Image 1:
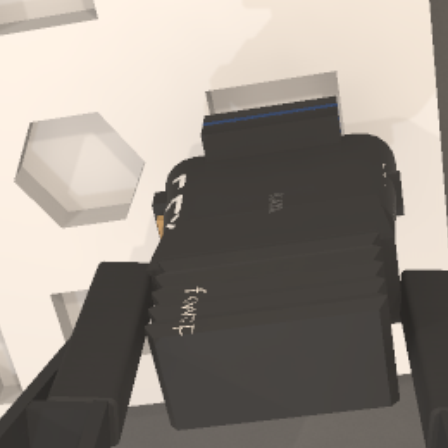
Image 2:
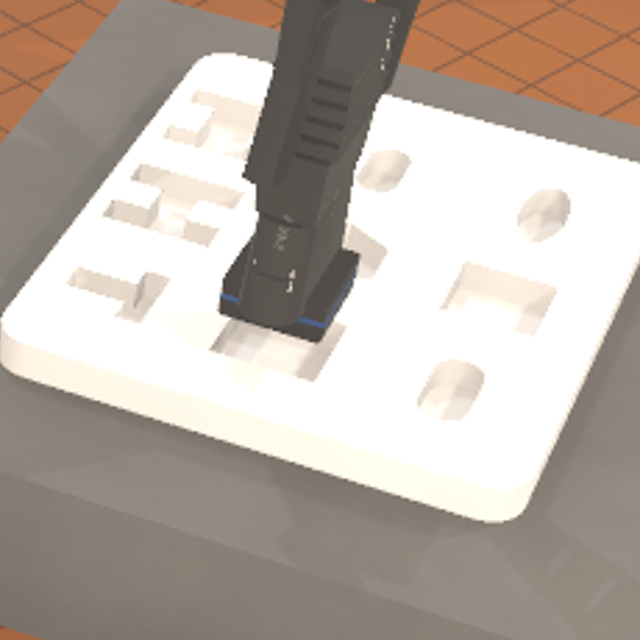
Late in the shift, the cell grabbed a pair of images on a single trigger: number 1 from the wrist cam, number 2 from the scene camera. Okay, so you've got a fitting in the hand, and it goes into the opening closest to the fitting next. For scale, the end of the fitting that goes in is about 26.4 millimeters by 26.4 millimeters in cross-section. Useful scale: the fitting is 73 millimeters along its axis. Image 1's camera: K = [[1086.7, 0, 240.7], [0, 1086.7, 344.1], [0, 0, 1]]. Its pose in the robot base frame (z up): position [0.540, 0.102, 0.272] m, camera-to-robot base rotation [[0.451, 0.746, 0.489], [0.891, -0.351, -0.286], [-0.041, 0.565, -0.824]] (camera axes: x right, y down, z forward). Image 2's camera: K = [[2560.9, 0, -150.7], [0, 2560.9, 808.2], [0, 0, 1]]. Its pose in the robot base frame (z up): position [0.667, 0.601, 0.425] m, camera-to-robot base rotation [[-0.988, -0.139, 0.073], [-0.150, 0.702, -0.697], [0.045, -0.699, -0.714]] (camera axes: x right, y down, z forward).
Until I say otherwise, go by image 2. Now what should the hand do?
It's lined up and straight, so slide it straight in.

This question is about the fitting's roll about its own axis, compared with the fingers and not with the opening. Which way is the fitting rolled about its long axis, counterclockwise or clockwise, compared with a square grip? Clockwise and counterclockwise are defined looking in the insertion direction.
counterclockwise

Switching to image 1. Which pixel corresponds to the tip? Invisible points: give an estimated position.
(280, 163)

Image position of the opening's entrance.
(280, 142)

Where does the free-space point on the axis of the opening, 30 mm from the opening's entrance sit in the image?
(278, 207)

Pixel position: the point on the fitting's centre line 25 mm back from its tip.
(278, 221)

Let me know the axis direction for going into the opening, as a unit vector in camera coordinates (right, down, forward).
[0.04, -0.57, 0.82]

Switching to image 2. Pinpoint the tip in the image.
(285, 303)

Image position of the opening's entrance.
(279, 338)

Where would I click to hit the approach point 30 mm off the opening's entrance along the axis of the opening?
(299, 234)

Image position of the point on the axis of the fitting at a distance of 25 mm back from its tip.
(302, 215)

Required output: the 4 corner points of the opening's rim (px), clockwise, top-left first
(245, 294), (348, 325), (314, 382), (208, 350)

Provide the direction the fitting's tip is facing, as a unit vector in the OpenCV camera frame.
[-0.05, 0.70, 0.71]

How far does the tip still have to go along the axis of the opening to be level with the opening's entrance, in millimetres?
10.2 mm

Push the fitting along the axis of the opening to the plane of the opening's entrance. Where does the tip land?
(278, 337)

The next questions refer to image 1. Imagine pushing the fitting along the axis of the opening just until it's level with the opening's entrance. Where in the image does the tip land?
(280, 143)
